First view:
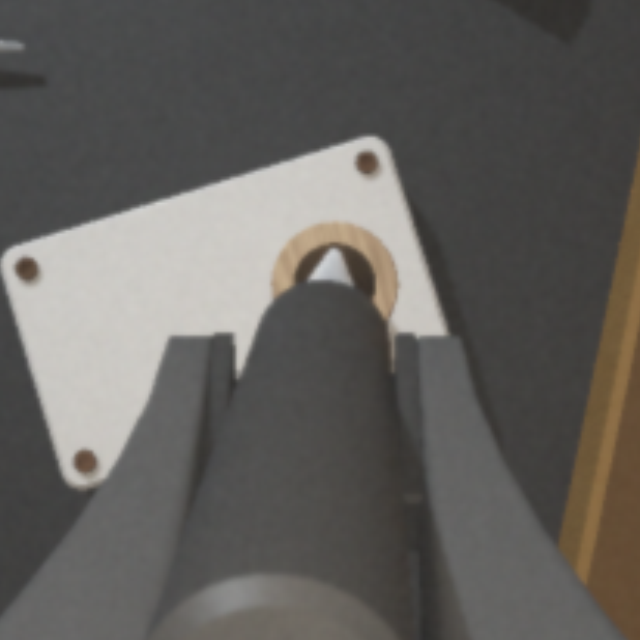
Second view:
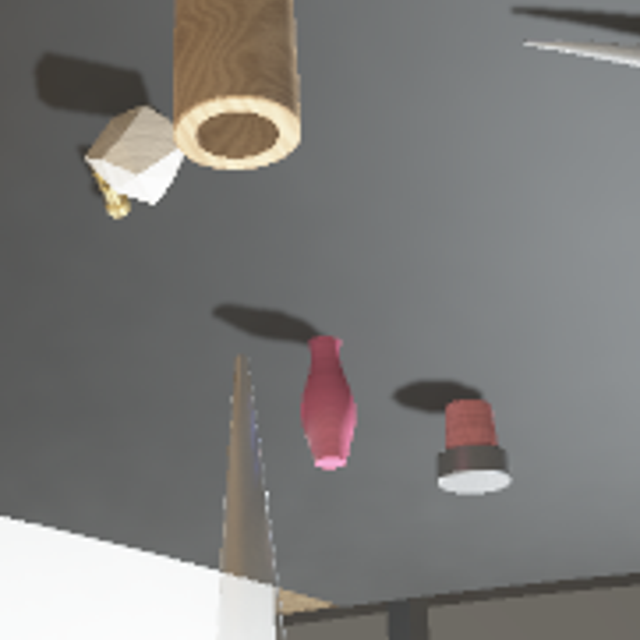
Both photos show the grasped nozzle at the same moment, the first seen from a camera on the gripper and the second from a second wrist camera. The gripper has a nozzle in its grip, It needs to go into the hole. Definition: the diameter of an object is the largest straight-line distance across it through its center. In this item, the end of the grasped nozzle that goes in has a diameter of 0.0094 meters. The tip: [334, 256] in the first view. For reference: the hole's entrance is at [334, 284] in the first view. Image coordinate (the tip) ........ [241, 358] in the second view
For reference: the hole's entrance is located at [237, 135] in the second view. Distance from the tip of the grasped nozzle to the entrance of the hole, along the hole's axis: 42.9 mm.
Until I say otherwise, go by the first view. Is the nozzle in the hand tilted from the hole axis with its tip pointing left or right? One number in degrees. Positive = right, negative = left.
+1

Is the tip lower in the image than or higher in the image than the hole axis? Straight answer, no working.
Lower

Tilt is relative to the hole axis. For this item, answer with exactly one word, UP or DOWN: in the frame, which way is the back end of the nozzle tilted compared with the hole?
DOWN
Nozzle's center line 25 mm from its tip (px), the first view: [330, 291]
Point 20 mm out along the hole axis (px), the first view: [334, 267]
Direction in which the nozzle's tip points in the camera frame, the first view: [0.02, -0.22, 0.98]
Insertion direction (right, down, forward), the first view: [0.00, 0.07, 1.00]
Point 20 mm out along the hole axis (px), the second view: [239, 233]
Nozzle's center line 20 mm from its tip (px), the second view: [245, 467]
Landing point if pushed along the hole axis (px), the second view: [235, 130]
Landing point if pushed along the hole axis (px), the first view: [335, 293]
